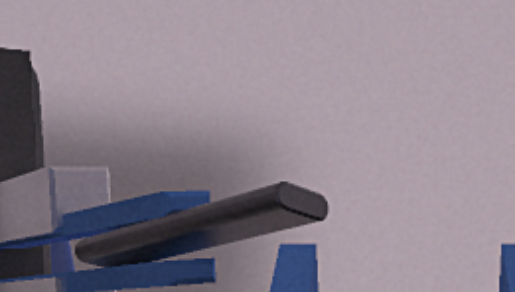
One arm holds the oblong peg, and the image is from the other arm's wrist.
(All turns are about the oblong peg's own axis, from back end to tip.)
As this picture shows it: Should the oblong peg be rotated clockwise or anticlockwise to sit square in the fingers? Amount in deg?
16° anticlockwise
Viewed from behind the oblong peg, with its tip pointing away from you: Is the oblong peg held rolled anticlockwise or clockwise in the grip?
anticlockwise
